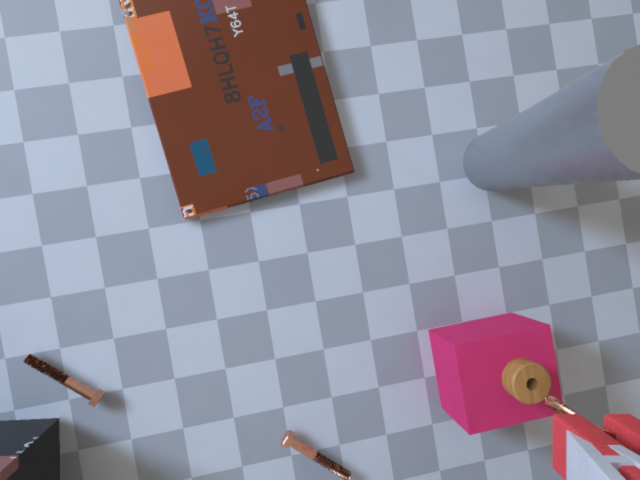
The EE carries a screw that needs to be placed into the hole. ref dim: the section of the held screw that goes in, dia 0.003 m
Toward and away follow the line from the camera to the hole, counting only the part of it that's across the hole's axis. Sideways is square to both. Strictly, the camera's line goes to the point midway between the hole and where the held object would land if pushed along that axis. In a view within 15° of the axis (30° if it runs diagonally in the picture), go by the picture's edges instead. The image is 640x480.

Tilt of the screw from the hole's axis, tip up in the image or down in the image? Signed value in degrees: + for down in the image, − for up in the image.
-3
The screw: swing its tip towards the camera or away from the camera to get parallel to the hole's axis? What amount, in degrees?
towards, 6 deg
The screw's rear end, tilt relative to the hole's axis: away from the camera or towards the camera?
towards
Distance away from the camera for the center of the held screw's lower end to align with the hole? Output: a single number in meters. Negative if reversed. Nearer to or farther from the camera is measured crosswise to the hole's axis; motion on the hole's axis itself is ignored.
-0.0018
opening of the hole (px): [532, 384]
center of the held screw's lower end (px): [550, 401]
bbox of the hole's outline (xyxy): [526, 377, 538, 390]
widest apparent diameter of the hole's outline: 13 px
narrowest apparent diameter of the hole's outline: 12 px
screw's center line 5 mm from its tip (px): [560, 408]
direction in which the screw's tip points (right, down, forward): [0.00, 0.00, 1.00]
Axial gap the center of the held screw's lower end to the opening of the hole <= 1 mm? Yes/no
no
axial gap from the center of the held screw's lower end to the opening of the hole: 0.0068 m
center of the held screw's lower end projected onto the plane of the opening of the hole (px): [535, 392]
